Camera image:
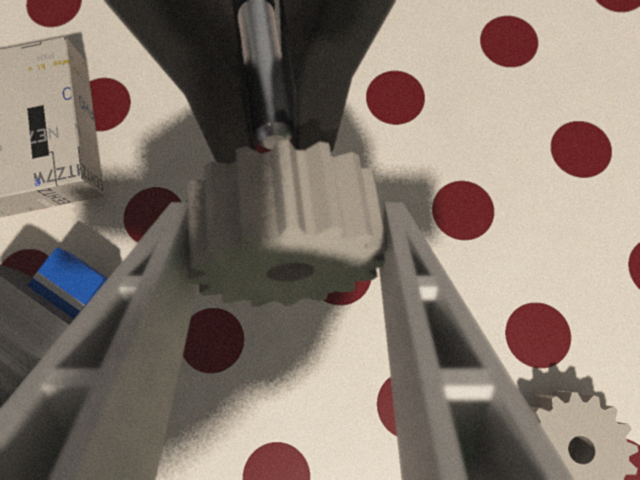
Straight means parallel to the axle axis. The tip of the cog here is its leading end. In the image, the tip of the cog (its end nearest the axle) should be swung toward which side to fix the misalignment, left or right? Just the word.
left
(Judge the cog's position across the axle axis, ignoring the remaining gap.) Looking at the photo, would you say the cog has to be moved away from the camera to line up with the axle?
Yes
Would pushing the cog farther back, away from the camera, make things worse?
No
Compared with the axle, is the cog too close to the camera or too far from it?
Too close
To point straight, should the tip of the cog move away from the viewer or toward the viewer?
away
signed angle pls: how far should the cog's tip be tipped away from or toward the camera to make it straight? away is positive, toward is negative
+2°
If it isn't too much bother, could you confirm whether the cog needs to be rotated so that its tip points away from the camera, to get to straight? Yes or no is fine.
Yes
